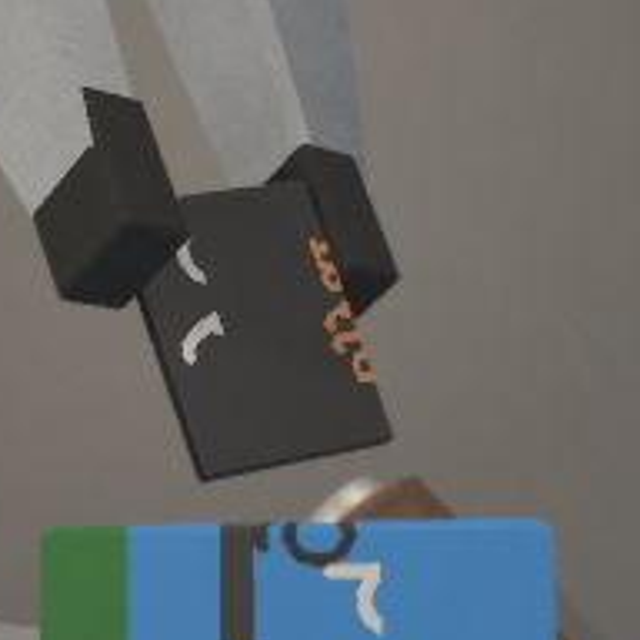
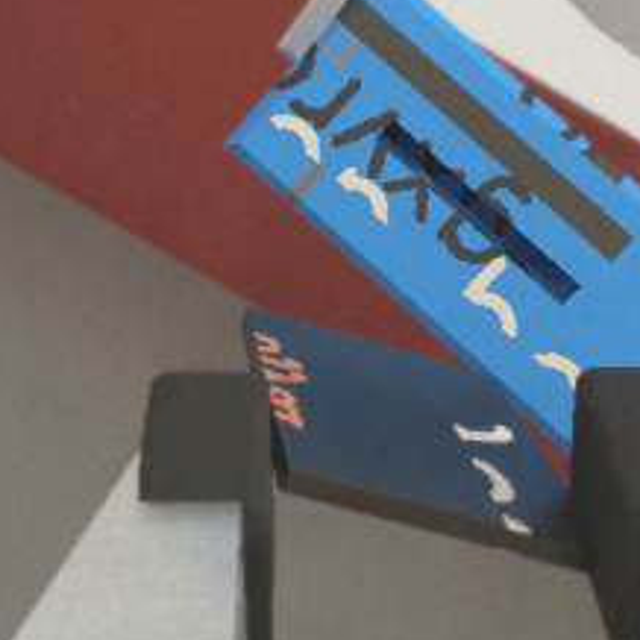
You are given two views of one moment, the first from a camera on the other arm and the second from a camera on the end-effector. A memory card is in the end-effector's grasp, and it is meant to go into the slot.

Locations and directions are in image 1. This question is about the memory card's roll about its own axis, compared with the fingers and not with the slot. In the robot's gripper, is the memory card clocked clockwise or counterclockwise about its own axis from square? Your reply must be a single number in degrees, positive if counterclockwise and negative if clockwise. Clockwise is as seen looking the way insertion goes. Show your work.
Across its leading end, its midline runs from (202, 480) to (390, 441)
Square in the fingers, that would run from (221, 465) to (370, 455)
So it's rolled about 20° clockwise
=> -20
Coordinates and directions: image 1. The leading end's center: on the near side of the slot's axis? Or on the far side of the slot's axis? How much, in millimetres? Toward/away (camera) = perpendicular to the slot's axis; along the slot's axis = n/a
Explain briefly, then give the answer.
Leading end at (299, 460), slot at (305, 550)
Gap along the axis ≈ 13.9 mm
Pushed straight in, it lands at (301, 583)
Its miss has a component of 33.0 px to the far side
Scale that way ≈ 2.19 px/mm
Offset = 33.0 / 2.19 = 15.1 mm
=> Far side, 15.1 mm
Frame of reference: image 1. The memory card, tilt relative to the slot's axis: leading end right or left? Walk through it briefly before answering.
Leading end at (299, 460)
30 mm back along its center line: (213, 212)
If it were straight, that would be at (293, 200)
The difference has a component of 80.6 px left
At about 8.86 px/mm, that's 80.6 / 8.86 = 9.1 mm
Its rear end leans asin(9.1 / 30) = 18° that way, so its leading end points right
=> Right
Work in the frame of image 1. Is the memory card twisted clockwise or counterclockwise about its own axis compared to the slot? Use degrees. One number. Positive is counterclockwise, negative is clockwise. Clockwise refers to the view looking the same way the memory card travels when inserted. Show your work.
Across its leading end, its midline runs from (202, 480) to (390, 441)
Matched to the slot, that would run from (196, 494) to (400, 426)
So it's rolled about 23° counterclockwise
=> 23
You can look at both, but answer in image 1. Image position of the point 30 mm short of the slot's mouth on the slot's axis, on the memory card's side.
(299, 265)
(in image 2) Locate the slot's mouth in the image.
(476, 211)
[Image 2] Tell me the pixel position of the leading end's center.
(367, 350)
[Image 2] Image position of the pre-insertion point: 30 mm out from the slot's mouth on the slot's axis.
(478, 249)
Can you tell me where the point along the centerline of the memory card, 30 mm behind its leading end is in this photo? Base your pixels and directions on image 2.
(439, 509)
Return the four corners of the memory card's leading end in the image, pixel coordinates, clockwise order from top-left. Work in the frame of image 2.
(246, 305), (493, 374), (485, 395), (239, 325)
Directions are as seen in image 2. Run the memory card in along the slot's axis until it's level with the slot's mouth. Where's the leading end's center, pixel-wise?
(377, 324)
